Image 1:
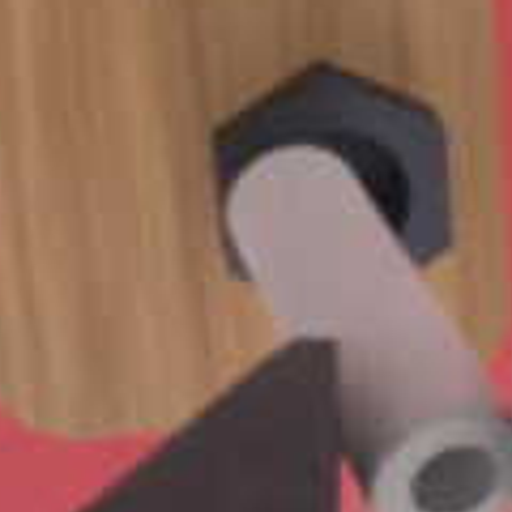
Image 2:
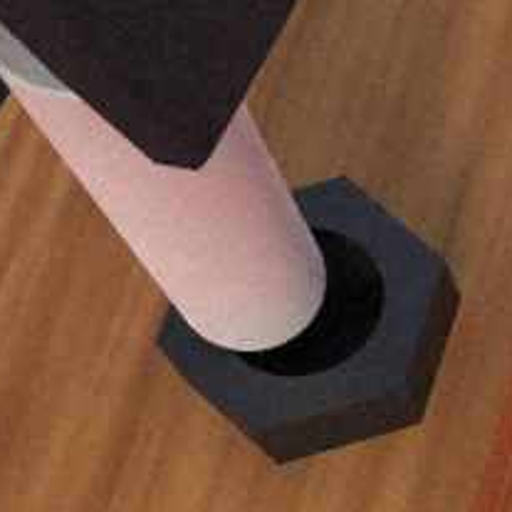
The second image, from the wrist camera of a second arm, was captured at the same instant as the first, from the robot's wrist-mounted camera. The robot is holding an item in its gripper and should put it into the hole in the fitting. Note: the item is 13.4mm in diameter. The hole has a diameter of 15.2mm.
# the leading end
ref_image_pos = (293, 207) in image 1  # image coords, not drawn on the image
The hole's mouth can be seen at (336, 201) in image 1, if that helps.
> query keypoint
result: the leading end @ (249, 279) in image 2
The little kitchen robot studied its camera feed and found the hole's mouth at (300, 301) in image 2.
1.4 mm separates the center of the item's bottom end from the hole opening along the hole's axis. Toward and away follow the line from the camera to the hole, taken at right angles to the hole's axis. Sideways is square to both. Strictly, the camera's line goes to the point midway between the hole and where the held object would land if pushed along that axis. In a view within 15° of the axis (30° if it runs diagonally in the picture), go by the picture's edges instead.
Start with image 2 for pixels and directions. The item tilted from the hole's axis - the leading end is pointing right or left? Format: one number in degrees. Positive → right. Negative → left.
-1
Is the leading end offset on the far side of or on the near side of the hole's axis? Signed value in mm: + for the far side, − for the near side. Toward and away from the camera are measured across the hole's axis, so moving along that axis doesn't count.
3.6
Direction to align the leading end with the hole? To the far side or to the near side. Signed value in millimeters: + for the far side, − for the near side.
-3.6
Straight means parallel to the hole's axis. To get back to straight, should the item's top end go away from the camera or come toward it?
Away
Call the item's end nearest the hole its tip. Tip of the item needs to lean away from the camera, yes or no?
No
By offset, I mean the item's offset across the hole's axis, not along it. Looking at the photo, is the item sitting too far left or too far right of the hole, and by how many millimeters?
Too far left, 2.8 mm
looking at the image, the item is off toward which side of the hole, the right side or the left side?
the left side
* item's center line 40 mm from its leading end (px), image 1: (420, 425)
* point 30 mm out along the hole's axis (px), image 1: (382, 325)
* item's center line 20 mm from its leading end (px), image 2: (190, 185)
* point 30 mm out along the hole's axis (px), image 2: (176, 100)
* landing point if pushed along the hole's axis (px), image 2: (255, 287)
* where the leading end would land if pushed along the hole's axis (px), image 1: (291, 202)
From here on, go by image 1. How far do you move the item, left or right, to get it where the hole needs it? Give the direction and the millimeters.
4.3 mm right
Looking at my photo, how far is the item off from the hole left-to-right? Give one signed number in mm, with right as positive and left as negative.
-4.3 mm
